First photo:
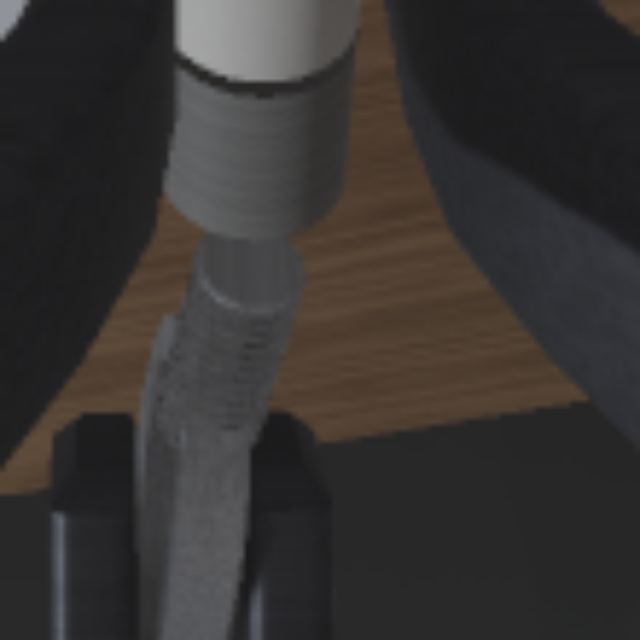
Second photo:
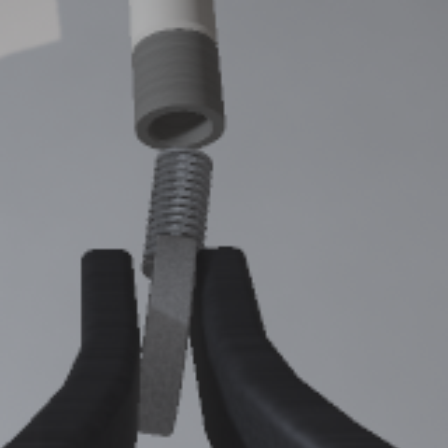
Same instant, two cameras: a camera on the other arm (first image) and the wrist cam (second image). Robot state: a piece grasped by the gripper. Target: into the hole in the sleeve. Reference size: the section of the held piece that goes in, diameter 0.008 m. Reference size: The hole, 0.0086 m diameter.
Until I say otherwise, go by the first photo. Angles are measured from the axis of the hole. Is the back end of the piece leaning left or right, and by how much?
Left, 9°

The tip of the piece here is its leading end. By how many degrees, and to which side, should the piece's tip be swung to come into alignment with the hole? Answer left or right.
9 degrees, left

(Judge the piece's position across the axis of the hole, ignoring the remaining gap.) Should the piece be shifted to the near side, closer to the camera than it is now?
No

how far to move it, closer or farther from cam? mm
farther, 2.6 mm
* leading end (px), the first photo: (251, 263)
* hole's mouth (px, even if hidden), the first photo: (252, 167)
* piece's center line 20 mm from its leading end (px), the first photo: (199, 446)
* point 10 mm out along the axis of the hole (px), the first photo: (248, 268)
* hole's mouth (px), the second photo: (180, 129)
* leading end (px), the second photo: (184, 160)
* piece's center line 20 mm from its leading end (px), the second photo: (168, 297)
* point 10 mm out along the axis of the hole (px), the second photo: (184, 191)
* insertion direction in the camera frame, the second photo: [-0.04, -0.87, 0.49]
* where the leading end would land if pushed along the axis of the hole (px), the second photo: (181, 119)
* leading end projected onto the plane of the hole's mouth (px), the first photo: (254, 196)
